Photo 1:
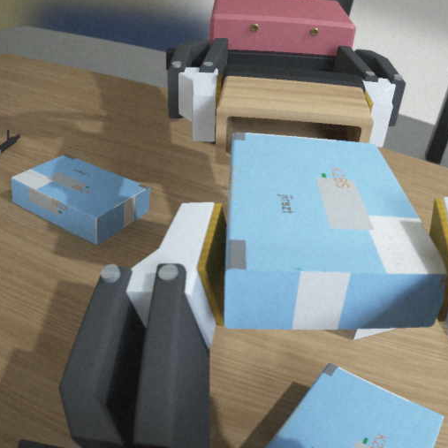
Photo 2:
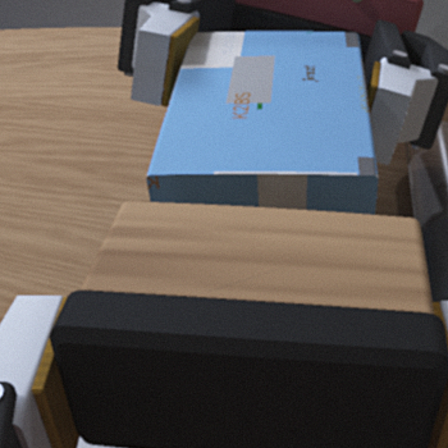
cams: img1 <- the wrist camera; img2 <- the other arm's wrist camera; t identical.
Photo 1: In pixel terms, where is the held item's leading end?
(303, 159)
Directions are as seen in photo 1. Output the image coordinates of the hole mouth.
(292, 141)
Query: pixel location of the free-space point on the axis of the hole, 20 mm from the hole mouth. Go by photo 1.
(294, 169)
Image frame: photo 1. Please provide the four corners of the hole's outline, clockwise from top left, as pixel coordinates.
(226, 115), (362, 126), (354, 165), (225, 156)
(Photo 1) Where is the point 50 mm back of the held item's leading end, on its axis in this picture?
(323, 238)
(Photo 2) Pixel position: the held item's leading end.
(262, 204)
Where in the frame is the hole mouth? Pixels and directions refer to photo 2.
(267, 261)
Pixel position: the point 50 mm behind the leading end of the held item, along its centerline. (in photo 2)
(271, 96)
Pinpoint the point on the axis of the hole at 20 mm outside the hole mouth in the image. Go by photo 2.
(275, 212)
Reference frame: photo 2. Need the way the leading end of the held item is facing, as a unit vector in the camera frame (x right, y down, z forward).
[-0.03, 0.77, -0.64]
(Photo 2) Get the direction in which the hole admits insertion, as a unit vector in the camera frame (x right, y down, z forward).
[-0.07, 0.66, -0.74]
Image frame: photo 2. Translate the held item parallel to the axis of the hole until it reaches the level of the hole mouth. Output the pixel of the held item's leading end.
(253, 248)
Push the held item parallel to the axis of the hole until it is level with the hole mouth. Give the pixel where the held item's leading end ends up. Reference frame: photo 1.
(301, 134)
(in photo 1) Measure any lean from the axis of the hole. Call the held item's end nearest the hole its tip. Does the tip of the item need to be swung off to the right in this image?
Yes.
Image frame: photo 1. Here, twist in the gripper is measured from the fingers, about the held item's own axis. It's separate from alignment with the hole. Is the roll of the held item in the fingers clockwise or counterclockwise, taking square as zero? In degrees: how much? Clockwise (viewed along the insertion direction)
clockwise, 11°
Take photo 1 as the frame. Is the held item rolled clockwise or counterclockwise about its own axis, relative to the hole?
clockwise
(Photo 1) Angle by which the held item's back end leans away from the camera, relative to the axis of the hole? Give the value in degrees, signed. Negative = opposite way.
-8
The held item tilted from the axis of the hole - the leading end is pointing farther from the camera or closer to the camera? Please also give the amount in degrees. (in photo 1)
farther, 8°
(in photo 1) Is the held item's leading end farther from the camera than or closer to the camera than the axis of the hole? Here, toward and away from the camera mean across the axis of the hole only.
closer
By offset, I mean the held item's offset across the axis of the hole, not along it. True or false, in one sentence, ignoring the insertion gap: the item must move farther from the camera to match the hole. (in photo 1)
True, it must move farther from the camera.
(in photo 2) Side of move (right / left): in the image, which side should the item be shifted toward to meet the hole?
Right
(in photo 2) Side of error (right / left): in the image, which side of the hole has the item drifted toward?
Left
